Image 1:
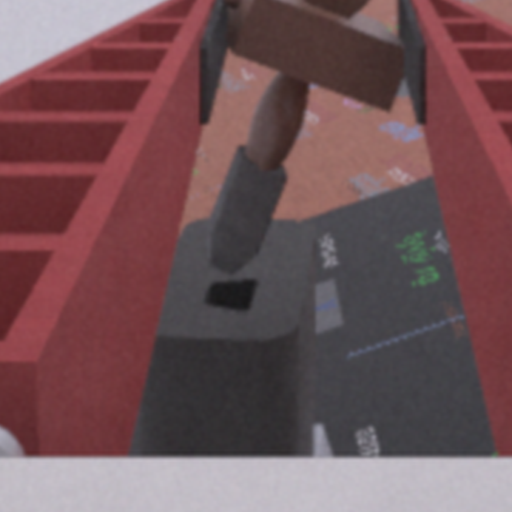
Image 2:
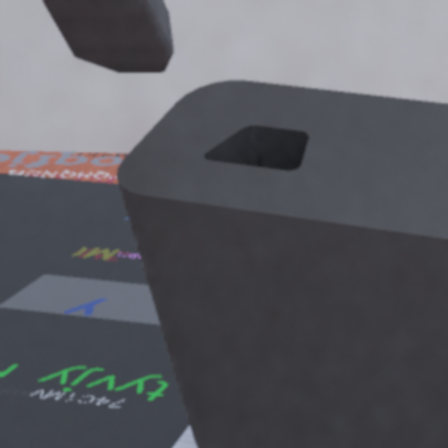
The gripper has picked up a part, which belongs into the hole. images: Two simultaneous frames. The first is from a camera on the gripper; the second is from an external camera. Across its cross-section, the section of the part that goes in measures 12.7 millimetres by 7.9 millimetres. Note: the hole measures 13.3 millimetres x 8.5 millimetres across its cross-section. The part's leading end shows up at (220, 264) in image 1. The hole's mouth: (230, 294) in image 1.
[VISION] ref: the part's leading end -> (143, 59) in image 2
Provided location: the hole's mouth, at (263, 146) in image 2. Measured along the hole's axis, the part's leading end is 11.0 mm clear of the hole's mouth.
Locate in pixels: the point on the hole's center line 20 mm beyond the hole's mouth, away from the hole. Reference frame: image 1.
(230, 180)
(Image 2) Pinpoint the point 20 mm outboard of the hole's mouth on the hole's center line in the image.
(230, 1)
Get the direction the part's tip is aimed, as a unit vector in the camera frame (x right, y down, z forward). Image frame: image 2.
[0.16, 0.47, 0.87]
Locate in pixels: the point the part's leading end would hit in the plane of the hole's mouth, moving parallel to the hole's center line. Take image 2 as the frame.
(163, 135)
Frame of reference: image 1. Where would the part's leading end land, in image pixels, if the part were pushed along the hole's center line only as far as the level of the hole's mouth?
(219, 331)
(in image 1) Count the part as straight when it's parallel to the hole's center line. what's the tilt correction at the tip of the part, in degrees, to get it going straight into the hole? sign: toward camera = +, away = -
-2.3°
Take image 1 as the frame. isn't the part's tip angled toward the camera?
yes
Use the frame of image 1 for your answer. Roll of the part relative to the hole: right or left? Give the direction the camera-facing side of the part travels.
Right
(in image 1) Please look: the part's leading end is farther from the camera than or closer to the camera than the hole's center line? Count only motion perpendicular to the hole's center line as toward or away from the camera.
Closer
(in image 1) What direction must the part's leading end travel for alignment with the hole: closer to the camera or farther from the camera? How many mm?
Farther, 14 mm
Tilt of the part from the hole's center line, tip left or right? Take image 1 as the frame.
Left
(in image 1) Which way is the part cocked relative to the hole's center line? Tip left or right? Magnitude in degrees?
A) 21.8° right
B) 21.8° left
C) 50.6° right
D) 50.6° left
B
